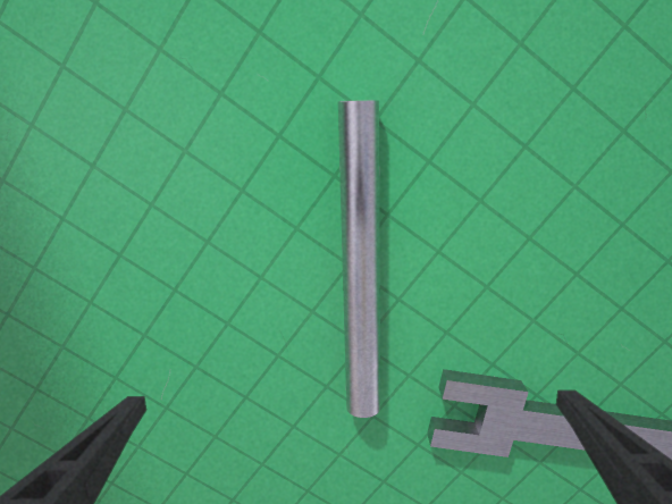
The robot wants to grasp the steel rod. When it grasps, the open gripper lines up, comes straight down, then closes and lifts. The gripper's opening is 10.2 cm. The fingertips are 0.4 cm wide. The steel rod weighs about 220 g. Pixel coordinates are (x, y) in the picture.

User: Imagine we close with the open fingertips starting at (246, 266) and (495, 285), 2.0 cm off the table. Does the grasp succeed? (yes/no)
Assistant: no
